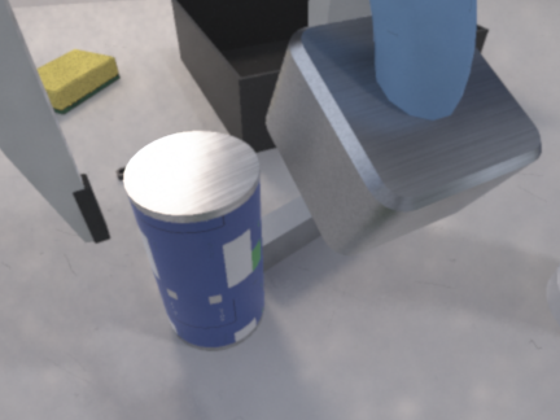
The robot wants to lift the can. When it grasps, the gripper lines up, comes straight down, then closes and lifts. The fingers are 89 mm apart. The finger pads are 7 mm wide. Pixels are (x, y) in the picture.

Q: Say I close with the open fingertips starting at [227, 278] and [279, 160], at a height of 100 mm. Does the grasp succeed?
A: No.
